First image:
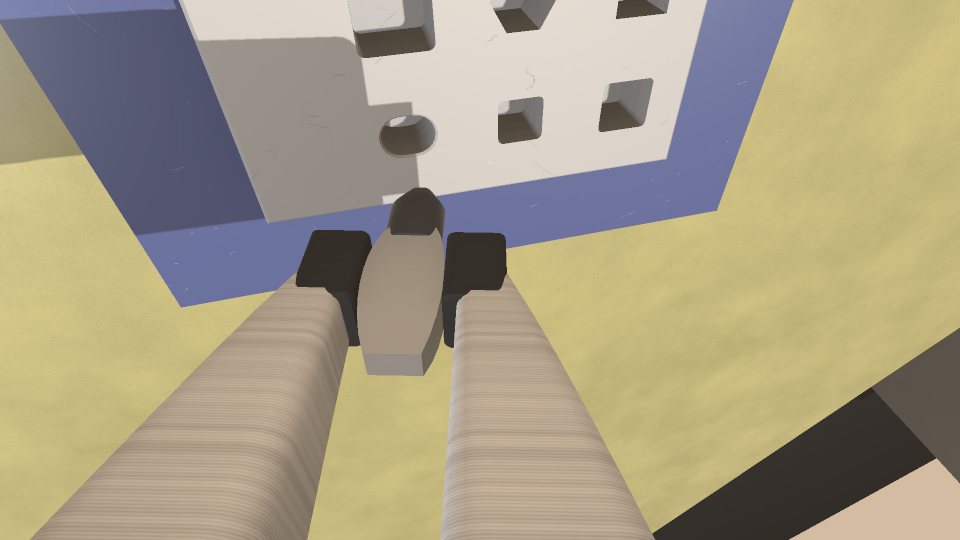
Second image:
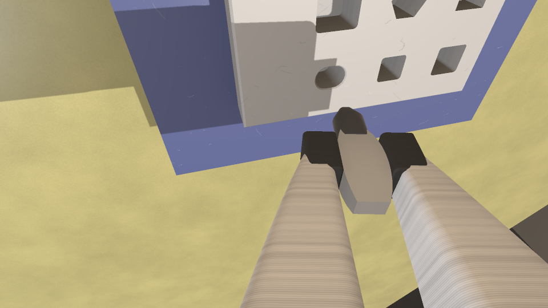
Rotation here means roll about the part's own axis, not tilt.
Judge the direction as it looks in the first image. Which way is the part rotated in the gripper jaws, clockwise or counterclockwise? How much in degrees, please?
0°
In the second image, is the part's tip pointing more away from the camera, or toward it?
away
